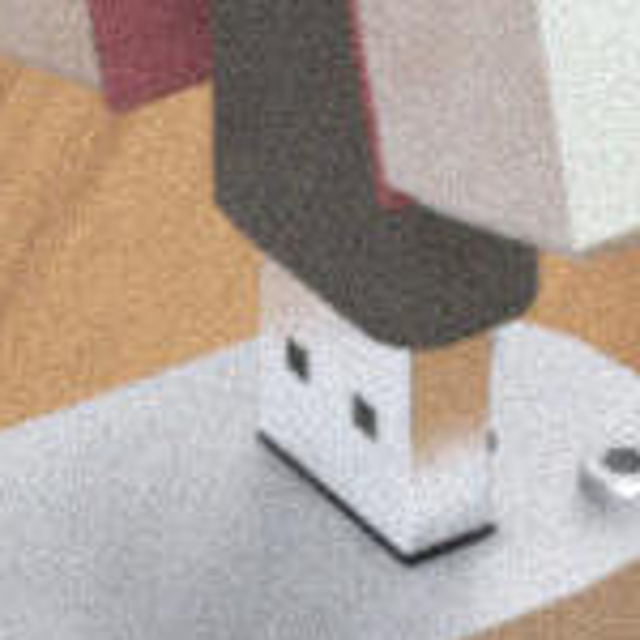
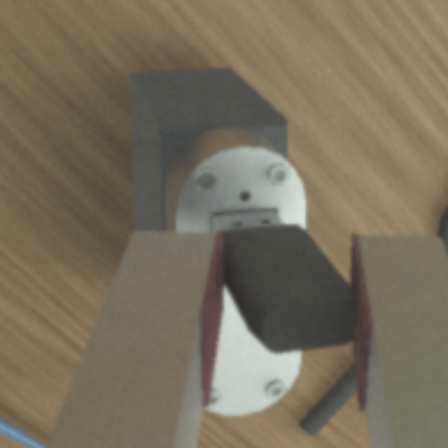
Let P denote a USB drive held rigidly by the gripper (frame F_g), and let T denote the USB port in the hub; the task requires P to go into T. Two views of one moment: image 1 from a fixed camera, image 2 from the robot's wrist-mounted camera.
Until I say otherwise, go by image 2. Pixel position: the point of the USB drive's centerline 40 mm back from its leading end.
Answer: [307, 320]
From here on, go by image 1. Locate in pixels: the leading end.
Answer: [372, 477]
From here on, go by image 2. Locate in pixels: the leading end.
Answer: [243, 223]
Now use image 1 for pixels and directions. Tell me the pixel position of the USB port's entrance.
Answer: [375, 483]
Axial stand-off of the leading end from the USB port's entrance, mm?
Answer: 0.2 mm
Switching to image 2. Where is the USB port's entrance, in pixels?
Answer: [244, 223]
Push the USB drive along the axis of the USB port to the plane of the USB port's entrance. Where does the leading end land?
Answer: [243, 223]
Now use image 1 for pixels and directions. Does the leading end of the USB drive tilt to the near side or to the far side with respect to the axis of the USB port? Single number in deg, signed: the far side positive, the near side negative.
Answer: 0
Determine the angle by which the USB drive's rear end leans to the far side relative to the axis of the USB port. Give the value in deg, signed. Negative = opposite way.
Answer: 0
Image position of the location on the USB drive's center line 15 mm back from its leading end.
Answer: [374, 195]
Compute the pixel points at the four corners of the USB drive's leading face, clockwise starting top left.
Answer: [257, 430], [339, 398], [490, 526], [406, 559]
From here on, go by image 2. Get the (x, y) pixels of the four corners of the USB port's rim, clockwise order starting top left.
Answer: [211, 212], [278, 207], [277, 233], [211, 239]
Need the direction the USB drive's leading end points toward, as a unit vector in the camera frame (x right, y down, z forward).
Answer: [-0.30, -0.38, 0.88]
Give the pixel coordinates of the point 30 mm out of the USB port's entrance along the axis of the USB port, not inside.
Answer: [290, 291]
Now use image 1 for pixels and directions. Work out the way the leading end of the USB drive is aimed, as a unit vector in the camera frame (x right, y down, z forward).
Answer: [-0.01, 0.79, 0.62]
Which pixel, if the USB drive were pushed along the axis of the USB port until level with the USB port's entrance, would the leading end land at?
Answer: [372, 480]
